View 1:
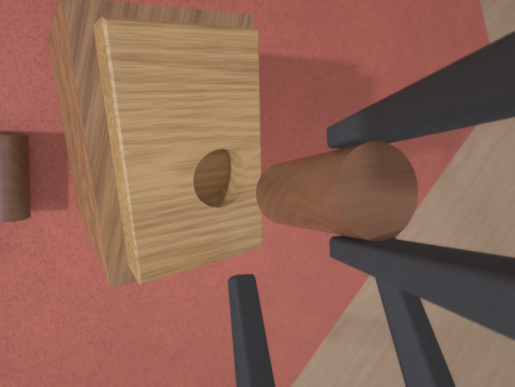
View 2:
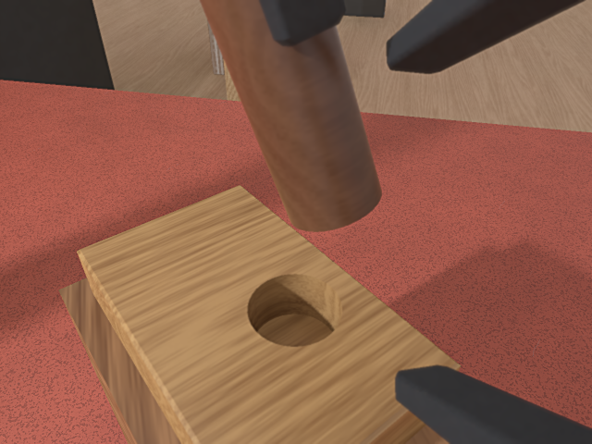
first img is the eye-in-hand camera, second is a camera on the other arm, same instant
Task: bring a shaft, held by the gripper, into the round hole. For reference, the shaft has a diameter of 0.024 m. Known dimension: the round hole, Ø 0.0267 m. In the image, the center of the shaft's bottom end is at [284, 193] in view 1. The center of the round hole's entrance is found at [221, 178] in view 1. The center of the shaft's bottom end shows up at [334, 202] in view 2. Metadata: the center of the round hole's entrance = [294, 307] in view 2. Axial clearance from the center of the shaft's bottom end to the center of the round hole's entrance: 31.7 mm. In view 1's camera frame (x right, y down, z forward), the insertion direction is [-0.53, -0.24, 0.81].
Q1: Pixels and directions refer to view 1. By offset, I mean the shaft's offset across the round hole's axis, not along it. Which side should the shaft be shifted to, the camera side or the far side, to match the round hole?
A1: The camera side, 11 mm.
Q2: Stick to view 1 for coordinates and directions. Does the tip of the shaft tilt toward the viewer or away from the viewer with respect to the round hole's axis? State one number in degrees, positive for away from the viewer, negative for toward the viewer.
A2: 18
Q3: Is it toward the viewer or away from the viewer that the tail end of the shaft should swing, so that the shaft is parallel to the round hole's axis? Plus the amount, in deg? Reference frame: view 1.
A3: 18 deg away
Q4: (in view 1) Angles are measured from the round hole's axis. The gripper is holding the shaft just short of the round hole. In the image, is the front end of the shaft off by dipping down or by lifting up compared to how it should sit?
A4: down
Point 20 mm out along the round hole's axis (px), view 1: [243, 189]
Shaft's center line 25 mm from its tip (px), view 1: [316, 192]
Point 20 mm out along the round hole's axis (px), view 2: [294, 254]
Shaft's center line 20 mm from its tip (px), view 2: [309, 130]
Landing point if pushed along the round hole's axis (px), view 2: [328, 290]
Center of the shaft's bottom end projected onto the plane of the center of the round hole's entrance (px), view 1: [244, 177]
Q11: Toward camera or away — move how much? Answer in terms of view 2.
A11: 7 mm toward the camera.
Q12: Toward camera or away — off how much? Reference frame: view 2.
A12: 7 mm away from the camera.
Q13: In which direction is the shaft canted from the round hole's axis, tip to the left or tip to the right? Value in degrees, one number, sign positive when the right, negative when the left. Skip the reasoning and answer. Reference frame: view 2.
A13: 19
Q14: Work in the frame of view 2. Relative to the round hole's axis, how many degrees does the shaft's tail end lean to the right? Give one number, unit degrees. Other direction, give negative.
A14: -19
